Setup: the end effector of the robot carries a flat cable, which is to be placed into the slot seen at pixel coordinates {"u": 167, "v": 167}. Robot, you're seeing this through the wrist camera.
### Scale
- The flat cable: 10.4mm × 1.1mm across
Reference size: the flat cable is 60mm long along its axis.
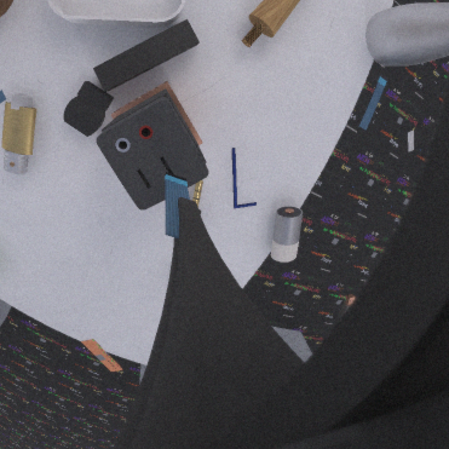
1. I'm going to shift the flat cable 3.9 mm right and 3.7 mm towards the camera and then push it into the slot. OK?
Not yet. That move goes the wrong way. Roll the flat cable 39° clockwise, as seen from its back end. Move the flat cable 3.9 mm left and 3.7 mm towards the camera. Then guide it straight in.
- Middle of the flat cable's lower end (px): [175, 176]
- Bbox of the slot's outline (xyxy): [159, 156, 174, 176]
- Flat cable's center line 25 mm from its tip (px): [177, 195]
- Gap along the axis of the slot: 4.5 mm
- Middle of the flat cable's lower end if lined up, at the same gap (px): [167, 169]
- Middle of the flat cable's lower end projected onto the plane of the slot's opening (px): [175, 173]
